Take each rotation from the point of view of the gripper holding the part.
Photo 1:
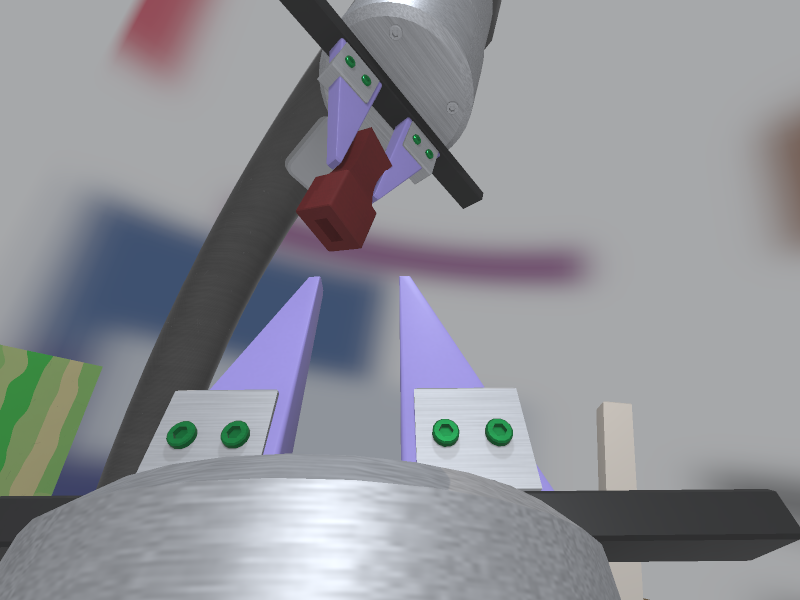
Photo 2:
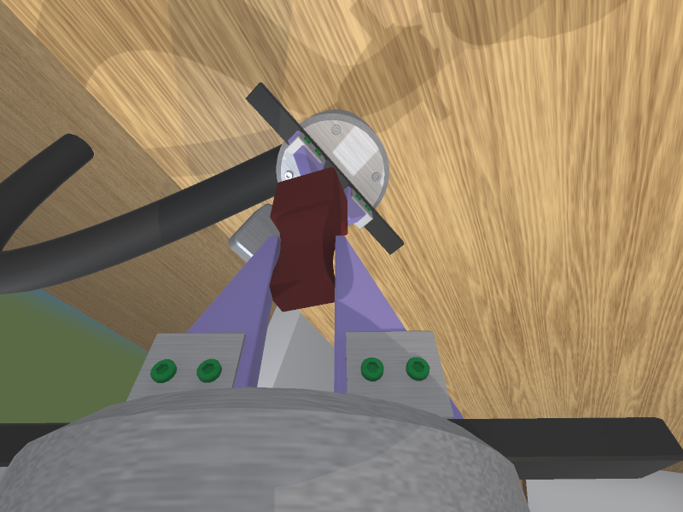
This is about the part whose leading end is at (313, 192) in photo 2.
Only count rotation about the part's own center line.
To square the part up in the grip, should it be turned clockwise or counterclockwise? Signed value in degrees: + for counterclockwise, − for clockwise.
-18
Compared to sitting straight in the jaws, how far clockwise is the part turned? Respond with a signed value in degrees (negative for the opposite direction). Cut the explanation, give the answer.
-18
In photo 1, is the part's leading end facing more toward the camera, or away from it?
Toward
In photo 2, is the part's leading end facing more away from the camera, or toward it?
Away
